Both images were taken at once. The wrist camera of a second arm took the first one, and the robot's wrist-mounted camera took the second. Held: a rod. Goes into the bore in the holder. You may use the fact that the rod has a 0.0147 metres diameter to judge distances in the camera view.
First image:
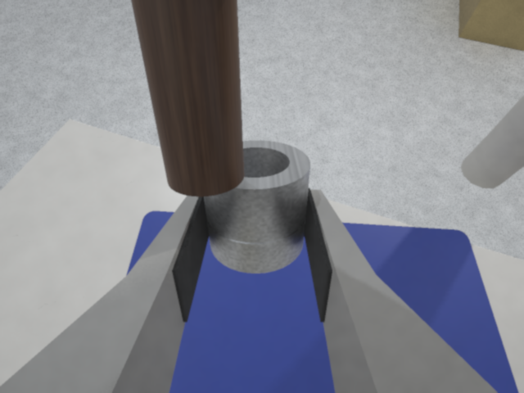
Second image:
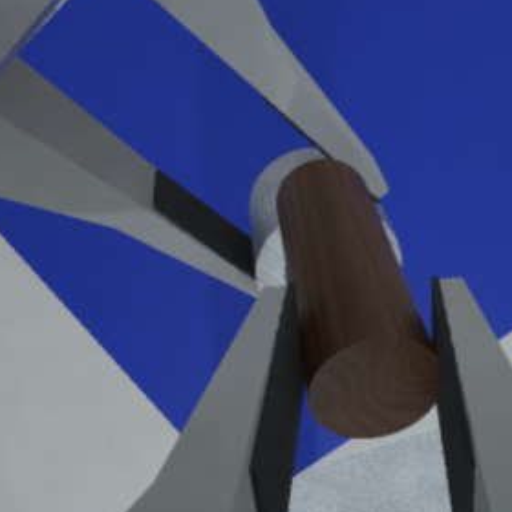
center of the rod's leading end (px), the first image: x=206, y=176
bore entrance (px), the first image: x=255, y=161
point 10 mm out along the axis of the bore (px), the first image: x=254, y=118
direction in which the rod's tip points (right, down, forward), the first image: [0.00, 0.84, 0.54]
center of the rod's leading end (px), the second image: x=322, y=201
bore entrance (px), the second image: x=330, y=270
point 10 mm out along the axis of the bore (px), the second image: x=339, y=305
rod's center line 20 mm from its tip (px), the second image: x=343, y=272
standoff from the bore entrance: 2 mm
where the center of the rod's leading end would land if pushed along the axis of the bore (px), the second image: x=320, y=194
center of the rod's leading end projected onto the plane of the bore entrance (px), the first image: x=207, y=187
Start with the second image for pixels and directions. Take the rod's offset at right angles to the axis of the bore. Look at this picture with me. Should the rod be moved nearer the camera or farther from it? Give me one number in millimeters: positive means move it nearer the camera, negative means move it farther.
-15 mm
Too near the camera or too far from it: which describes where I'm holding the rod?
Too near the camera.
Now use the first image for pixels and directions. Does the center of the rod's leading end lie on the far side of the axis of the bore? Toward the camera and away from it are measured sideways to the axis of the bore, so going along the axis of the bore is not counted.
no
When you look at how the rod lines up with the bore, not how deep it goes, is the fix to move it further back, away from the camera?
Yes
